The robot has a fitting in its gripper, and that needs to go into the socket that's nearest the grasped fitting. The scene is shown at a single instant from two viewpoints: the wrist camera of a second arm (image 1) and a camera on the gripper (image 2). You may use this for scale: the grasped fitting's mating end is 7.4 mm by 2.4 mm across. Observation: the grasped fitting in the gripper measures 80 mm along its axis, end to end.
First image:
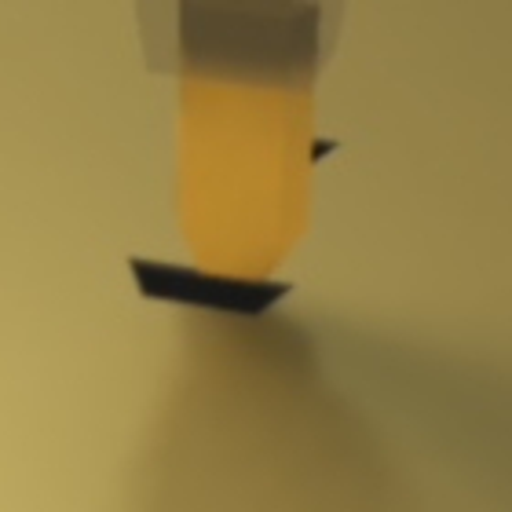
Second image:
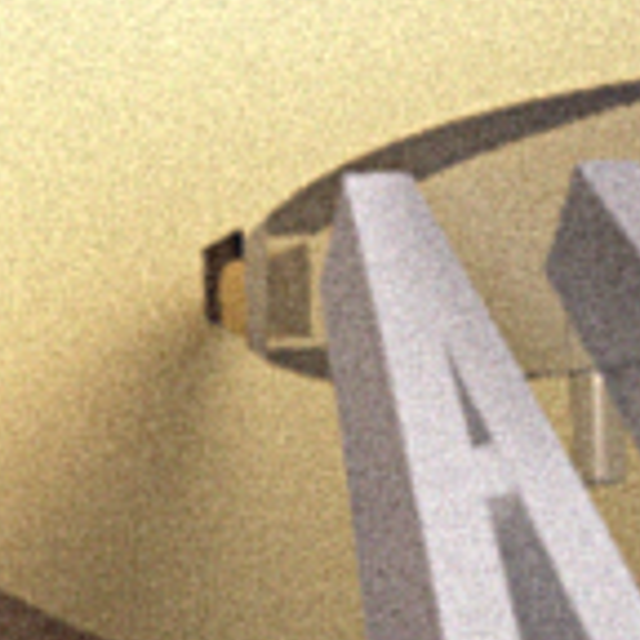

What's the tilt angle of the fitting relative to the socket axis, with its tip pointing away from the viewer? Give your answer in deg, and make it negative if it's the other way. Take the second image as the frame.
-3
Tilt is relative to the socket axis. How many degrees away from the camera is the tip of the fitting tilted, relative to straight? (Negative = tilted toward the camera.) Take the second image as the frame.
-3°
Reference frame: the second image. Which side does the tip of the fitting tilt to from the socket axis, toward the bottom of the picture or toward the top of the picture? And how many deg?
4° down
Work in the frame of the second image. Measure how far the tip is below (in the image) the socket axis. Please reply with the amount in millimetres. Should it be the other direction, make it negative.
1.4
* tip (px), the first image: (232, 270)
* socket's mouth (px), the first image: (205, 288)
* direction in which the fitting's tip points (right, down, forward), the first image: [-0.02, 0.77, 0.64]
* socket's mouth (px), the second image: (225, 282)
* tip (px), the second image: (229, 299)
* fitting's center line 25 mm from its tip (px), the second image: (352, 280)
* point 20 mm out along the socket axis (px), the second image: (301, 286)
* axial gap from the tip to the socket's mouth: 1.4 mm
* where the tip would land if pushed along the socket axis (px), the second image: (224, 299)
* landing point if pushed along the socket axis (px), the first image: (230, 294)
